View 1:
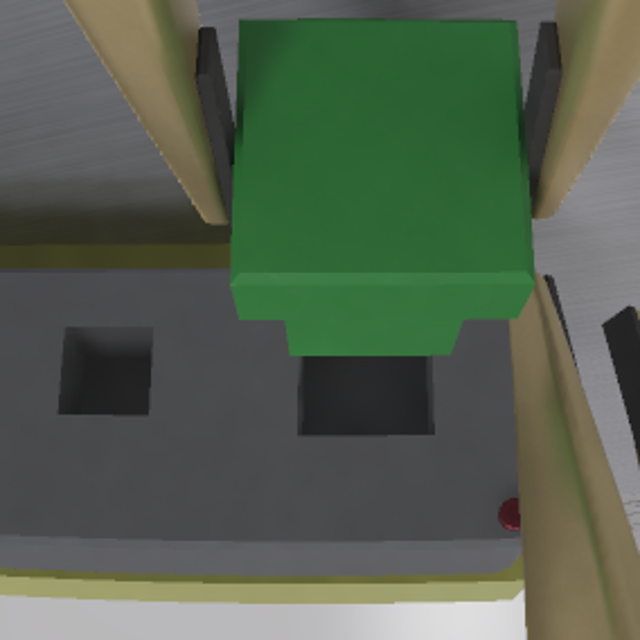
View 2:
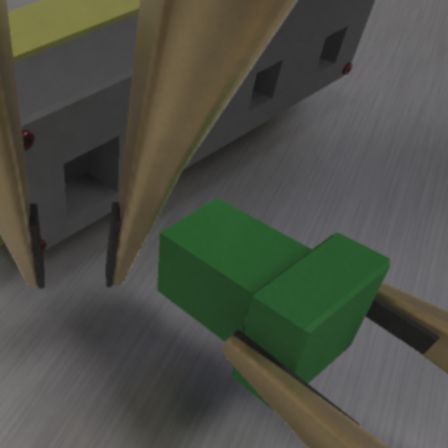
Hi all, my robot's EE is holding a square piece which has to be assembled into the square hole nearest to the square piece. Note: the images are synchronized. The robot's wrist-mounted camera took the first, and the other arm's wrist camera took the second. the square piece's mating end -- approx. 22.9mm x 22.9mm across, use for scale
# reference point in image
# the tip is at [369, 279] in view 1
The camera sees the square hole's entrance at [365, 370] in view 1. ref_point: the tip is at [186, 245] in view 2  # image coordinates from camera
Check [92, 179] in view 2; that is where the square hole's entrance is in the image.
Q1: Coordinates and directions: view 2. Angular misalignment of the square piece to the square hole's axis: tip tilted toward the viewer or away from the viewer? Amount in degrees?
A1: away, 4 degrees
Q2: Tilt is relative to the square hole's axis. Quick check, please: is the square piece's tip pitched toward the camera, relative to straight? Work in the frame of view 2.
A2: No
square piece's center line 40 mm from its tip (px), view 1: [379, 169]
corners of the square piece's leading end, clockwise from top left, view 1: [291, 206], [445, 206], [450, 355], [289, 356]
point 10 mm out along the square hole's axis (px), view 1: [365, 352]
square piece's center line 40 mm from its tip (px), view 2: [304, 322]
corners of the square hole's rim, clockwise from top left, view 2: [63, 164], [119, 135], [117, 192], [67, 221]
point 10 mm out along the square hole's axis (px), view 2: [112, 193]
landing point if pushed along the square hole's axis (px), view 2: [91, 179]
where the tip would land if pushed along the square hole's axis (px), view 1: [367, 371]
